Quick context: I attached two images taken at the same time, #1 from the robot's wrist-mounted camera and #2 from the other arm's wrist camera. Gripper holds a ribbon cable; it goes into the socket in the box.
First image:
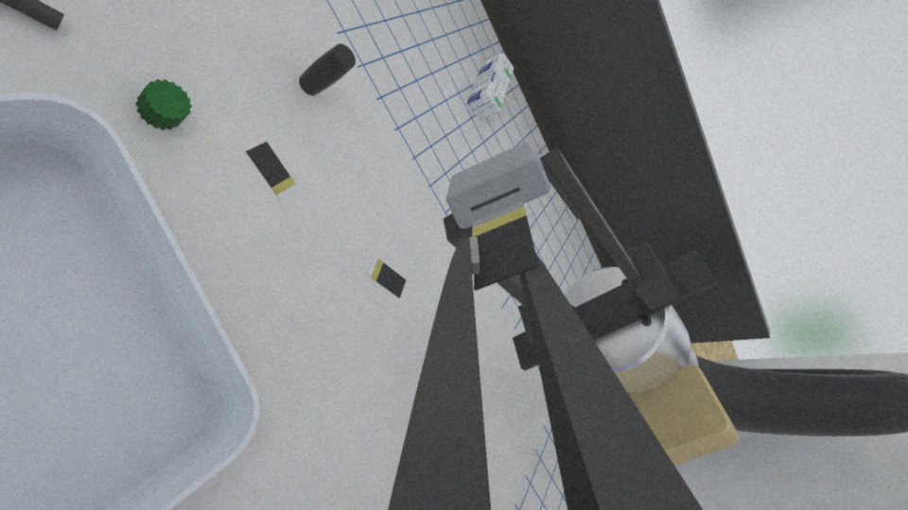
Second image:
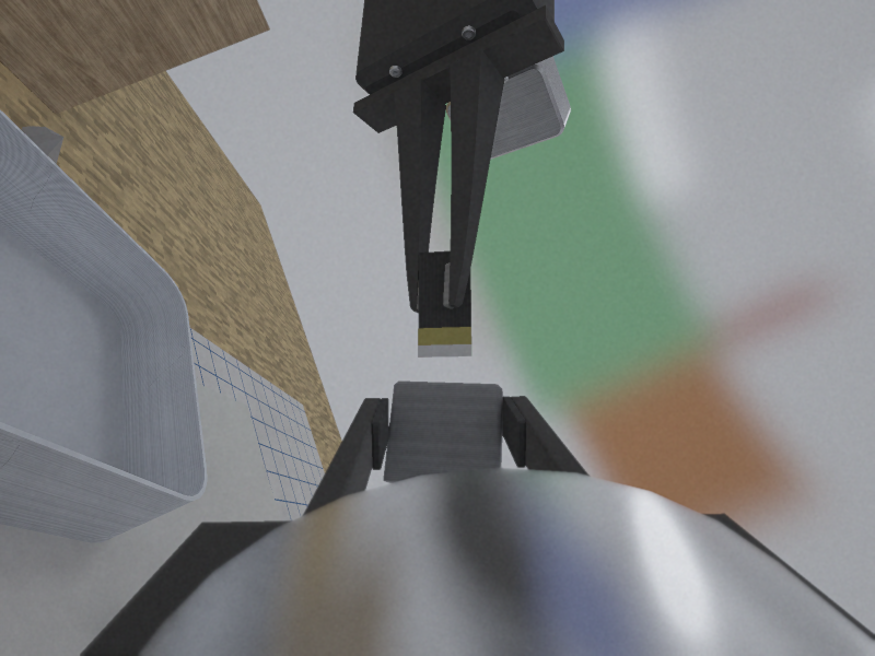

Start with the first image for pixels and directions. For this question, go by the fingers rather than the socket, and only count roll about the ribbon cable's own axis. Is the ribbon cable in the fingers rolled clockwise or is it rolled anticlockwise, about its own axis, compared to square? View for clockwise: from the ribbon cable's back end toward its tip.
anticlockwise
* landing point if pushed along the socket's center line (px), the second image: [442, 384]
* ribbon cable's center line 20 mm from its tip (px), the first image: [501, 243]
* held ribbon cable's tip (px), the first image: [497, 213]
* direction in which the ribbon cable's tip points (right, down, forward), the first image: [0.02, -0.53, 0.84]
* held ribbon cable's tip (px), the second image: [444, 356]
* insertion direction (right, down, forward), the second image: [-0.08, 0.93, -0.37]
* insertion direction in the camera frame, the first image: [0.05, -0.39, 0.92]
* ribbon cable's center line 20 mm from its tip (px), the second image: [444, 299]
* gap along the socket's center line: 9.7 mm
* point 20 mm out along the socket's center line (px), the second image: [447, 330]
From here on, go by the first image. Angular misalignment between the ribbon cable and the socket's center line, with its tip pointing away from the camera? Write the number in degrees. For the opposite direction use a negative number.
-10
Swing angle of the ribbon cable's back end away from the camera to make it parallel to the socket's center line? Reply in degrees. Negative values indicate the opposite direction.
-10
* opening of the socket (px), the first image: [494, 200]
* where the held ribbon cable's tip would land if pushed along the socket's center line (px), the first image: [496, 204]
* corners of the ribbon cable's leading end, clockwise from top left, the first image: [472, 222], [522, 201], [523, 203], [473, 224]
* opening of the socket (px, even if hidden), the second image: [443, 386]
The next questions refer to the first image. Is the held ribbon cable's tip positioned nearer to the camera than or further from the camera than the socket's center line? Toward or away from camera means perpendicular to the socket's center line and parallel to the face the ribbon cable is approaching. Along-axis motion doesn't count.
further
